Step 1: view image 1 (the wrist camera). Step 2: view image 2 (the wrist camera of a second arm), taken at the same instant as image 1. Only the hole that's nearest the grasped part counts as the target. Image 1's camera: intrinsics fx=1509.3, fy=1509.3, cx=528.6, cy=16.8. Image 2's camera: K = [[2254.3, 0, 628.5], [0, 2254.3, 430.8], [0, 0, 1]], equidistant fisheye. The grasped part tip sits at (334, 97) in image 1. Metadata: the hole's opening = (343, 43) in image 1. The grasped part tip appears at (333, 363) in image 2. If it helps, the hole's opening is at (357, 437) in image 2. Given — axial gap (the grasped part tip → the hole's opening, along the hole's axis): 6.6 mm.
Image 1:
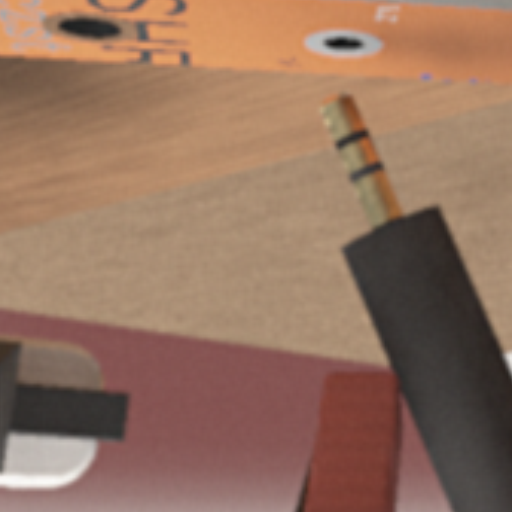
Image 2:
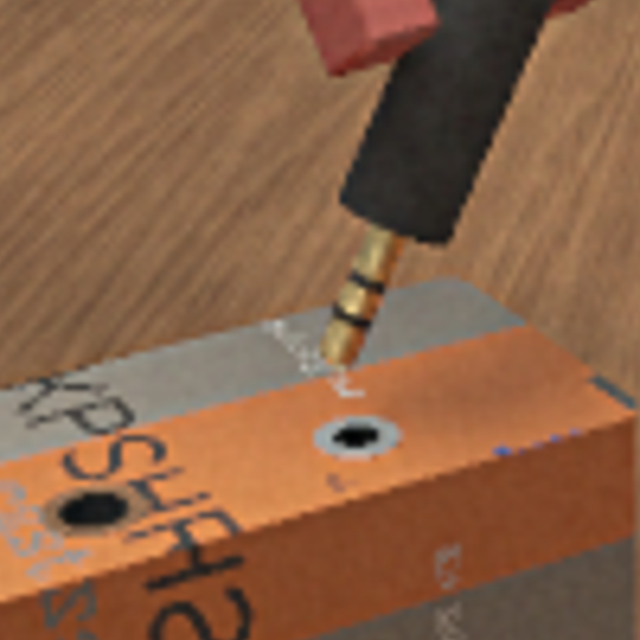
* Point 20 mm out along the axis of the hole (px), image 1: (334, 236)
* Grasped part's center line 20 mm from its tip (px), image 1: (414, 284)
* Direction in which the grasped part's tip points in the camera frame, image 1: [-0.41, -0.89, 0.18]
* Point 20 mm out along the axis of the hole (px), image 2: (346, 228)
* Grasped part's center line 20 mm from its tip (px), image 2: (420, 156)
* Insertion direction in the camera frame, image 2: [-0.01, 0.89, 0.47]
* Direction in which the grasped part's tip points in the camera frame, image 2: [-0.40, 0.88, 0.26]
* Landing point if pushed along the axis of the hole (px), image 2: (337, 429)
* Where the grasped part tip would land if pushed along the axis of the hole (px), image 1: (337, 35)

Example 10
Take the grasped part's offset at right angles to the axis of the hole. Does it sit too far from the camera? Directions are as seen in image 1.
No.

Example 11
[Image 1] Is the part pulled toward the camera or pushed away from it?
pulled

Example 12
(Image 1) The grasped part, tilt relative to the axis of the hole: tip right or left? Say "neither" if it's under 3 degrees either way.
Left

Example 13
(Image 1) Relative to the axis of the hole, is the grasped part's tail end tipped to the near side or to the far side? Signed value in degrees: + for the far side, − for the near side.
5.6

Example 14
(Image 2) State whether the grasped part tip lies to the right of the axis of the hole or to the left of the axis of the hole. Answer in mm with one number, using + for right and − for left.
-1.7

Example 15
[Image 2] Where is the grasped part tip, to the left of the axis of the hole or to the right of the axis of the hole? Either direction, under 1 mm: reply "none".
Left
